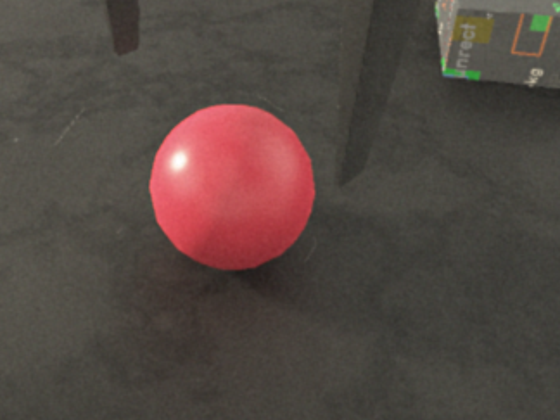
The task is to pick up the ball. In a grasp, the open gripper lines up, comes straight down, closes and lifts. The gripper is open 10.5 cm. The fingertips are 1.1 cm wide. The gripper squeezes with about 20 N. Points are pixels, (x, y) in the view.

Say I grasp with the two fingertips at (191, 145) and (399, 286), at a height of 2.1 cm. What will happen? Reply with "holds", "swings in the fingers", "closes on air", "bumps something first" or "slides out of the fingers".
holds
